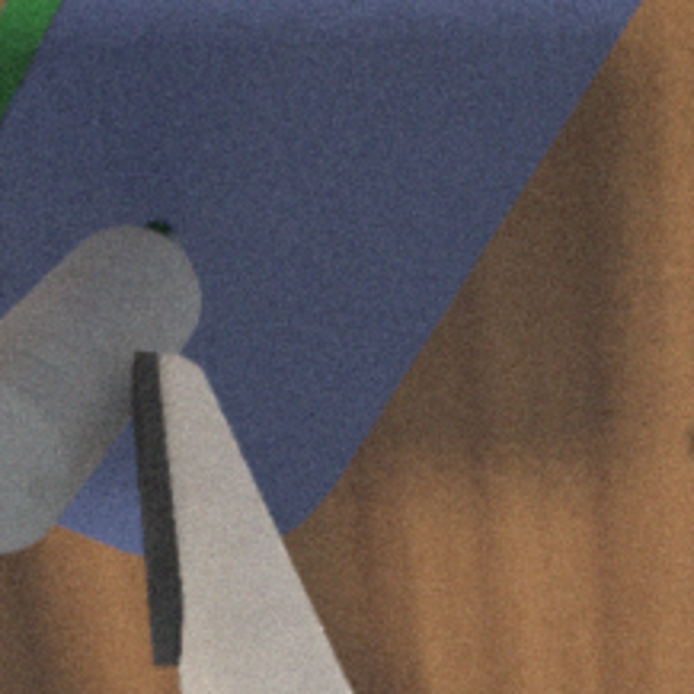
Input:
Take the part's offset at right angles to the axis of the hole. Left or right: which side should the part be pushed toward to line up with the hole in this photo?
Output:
left
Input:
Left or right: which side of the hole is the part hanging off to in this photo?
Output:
right
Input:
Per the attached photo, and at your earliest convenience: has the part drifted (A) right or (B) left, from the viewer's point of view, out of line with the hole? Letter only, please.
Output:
A
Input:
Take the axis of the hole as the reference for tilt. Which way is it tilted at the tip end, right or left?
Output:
right
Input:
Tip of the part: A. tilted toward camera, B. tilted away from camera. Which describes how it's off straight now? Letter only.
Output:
B
